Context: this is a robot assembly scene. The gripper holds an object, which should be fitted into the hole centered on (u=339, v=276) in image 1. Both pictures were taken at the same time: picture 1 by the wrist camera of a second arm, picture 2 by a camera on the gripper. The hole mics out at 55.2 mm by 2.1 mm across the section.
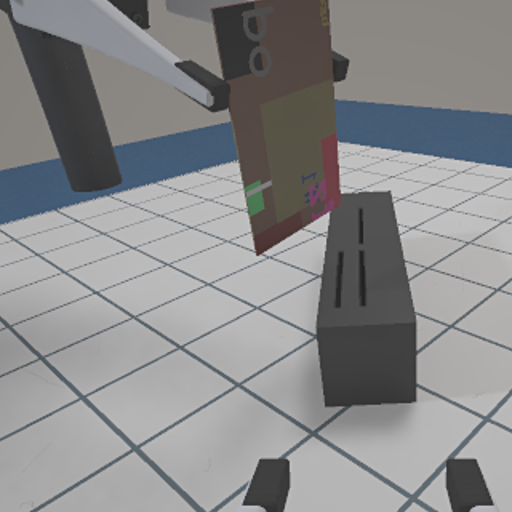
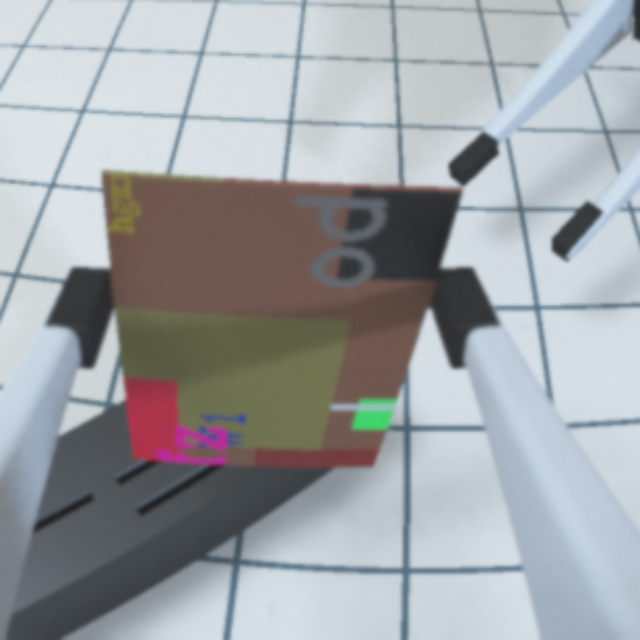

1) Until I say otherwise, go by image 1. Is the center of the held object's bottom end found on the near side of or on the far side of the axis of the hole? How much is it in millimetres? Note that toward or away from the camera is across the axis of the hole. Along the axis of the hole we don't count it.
3 mm to the far side
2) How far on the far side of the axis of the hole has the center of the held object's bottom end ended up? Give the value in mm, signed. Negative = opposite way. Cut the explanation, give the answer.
3
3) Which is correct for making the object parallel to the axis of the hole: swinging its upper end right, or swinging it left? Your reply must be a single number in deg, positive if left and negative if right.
0
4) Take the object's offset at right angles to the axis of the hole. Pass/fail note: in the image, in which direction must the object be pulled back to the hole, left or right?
Right
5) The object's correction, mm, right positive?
14 mm
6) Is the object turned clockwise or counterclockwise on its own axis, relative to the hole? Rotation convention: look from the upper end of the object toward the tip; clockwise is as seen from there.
Clockwise
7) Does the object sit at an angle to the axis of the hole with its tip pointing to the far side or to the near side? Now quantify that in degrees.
8° to the far side
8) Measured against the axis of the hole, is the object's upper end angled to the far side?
No
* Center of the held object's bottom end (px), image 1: (301, 228)
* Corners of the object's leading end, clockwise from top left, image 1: (258, 254), (337, 205), (339, 206), (260, 255)
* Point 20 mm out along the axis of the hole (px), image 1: (335, 234)
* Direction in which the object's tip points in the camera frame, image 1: [0.02, 0.79, 0.61]
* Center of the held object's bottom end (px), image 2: (254, 464)
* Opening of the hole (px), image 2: (229, 455)
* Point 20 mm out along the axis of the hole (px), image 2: (223, 423)
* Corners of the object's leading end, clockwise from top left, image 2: (140, 456), (367, 464), (367, 468), (139, 459)
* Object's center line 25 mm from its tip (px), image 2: (260, 407)
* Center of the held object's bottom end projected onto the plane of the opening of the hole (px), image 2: (258, 498)
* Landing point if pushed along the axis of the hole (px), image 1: (307, 276)
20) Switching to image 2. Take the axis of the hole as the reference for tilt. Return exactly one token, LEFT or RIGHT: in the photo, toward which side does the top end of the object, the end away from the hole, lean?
RIGHT
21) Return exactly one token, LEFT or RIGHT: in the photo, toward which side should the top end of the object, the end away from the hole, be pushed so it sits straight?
LEFT
